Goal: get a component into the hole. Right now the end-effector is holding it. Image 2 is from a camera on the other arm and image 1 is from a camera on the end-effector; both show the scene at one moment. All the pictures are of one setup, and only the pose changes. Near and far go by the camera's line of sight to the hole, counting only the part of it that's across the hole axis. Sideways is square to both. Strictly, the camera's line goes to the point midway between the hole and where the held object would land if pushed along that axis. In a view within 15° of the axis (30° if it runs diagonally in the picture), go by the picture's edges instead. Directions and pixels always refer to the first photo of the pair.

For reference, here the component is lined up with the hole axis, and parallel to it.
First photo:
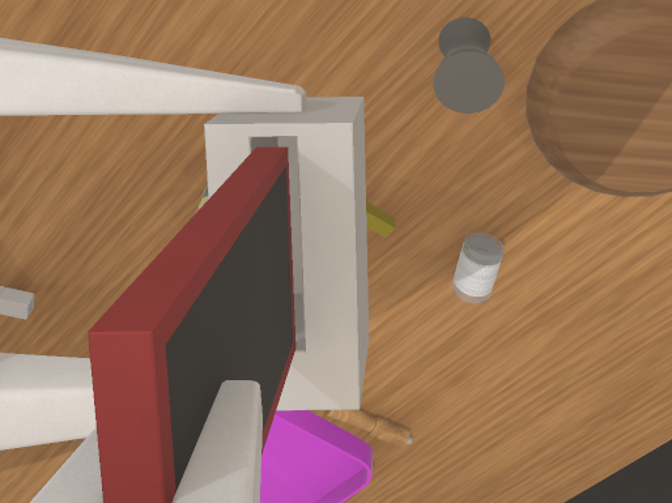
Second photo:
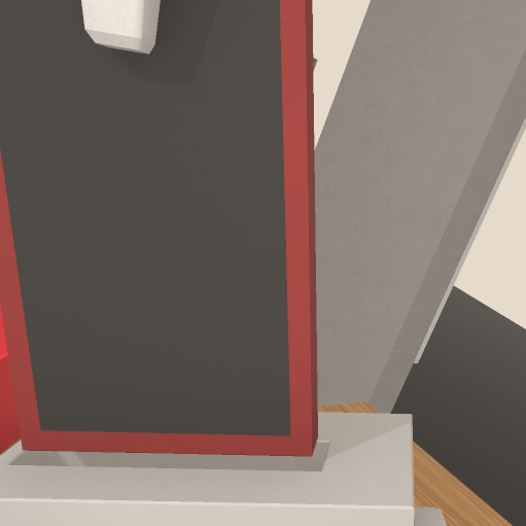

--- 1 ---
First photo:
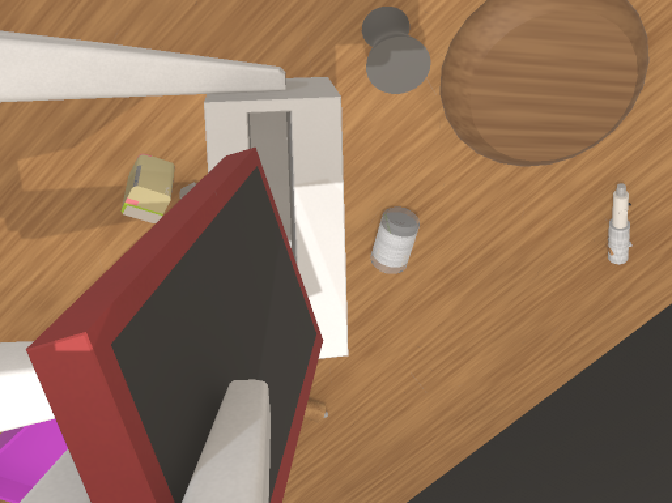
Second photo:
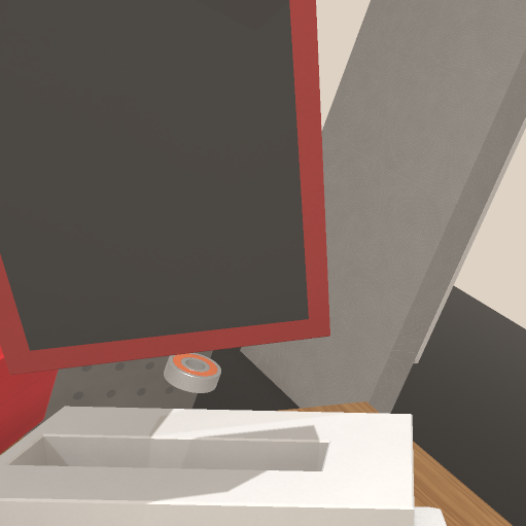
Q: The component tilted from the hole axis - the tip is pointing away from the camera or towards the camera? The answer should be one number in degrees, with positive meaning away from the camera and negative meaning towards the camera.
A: 0.8
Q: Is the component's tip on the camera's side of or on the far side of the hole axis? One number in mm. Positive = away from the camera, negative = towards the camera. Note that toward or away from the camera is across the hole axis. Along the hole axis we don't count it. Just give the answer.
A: 3
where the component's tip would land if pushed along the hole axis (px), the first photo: x=273, y=222
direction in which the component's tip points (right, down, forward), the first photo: [-0.01, -0.18, 0.98]
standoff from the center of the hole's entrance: 26 mm

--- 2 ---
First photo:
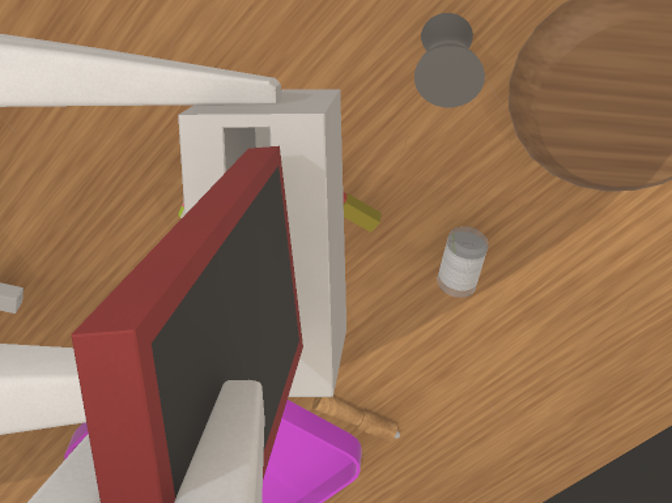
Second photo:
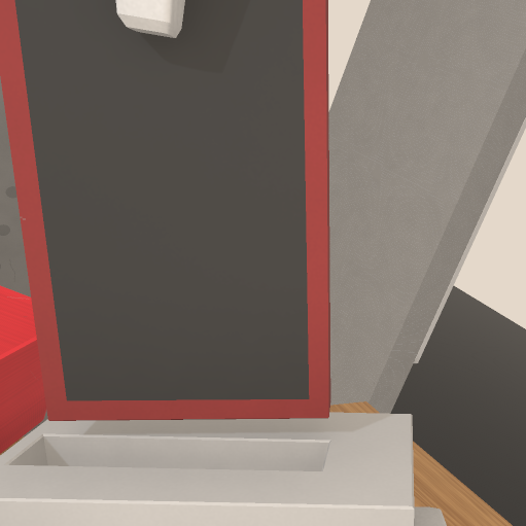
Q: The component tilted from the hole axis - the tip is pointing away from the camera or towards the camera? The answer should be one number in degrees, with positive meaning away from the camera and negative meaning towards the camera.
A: 0.0
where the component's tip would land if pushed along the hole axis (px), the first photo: x=280, y=242
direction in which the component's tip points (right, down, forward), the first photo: [-0.01, -0.18, 0.98]
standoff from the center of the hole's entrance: 6 mm

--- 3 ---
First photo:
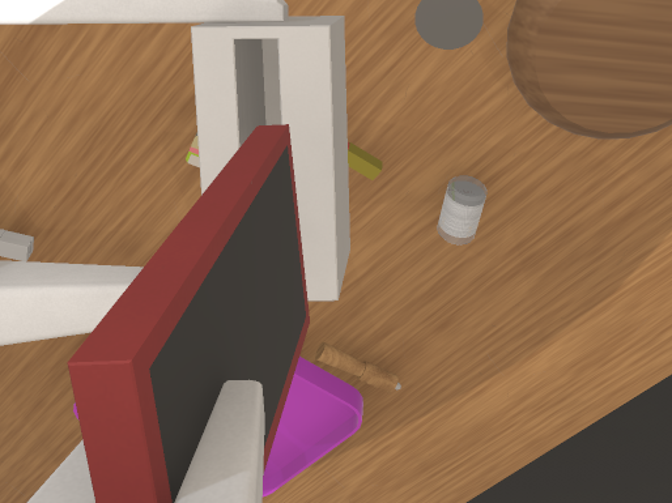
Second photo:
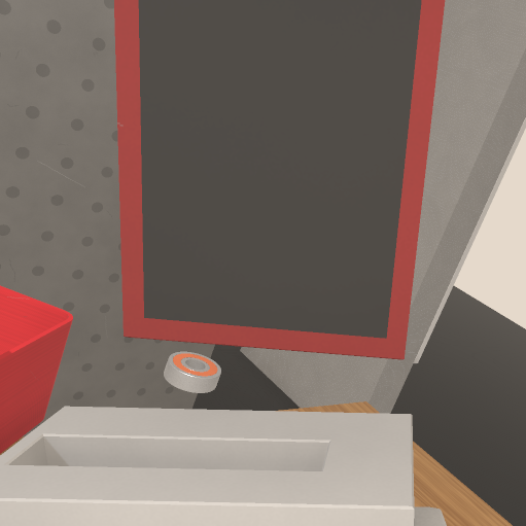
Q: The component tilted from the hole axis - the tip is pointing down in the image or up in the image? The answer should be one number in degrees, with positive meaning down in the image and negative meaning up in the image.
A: -4.6
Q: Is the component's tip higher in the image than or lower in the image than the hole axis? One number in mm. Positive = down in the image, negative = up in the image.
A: 19
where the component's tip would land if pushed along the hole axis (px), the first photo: x=296, y=203
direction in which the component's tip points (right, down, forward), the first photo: [0.02, -0.26, 0.96]
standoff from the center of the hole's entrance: 23 mm

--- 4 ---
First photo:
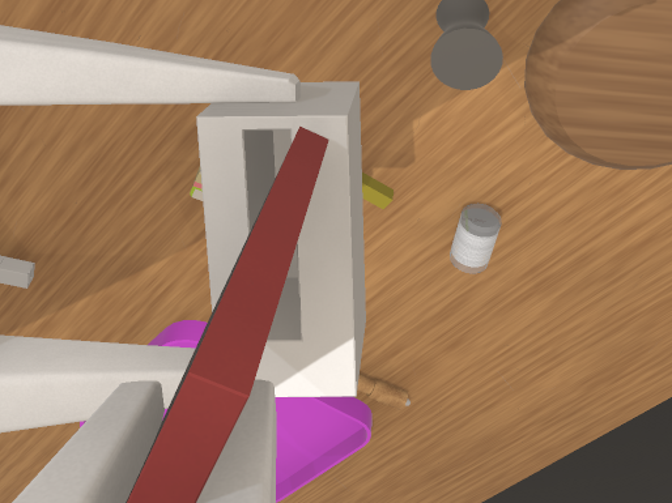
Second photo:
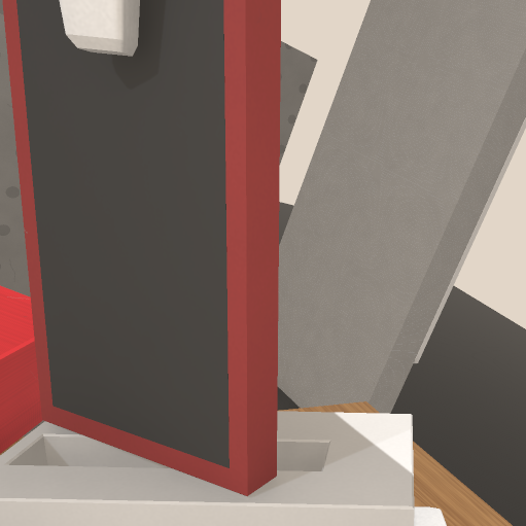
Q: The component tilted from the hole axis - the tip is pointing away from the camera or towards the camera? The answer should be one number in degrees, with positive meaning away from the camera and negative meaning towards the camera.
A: -1.5
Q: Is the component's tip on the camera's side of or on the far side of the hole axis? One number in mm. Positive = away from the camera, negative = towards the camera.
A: -5
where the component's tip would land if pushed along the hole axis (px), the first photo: x=271, y=222
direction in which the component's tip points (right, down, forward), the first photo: [-0.02, -0.28, 0.96]
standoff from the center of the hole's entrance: 1 mm

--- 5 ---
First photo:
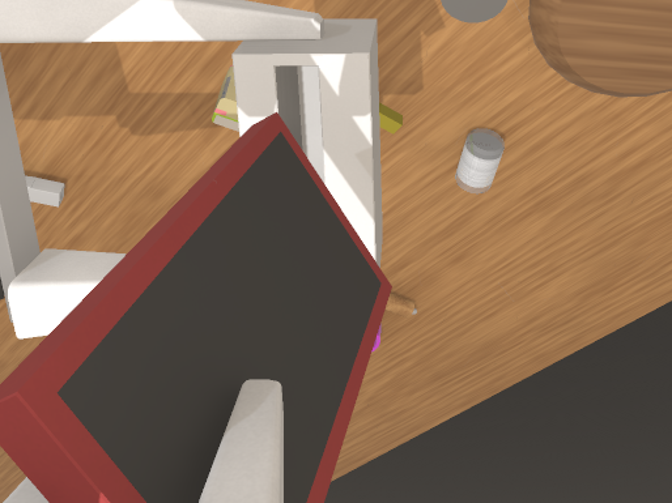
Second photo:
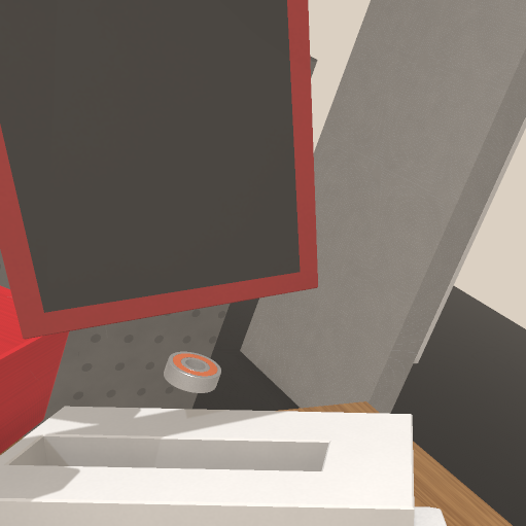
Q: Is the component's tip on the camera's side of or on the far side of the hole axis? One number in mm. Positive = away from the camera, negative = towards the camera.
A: -3
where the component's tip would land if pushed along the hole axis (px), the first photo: x=334, y=163
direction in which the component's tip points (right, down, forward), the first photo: [0.13, -0.34, 0.93]
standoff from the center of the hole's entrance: 32 mm
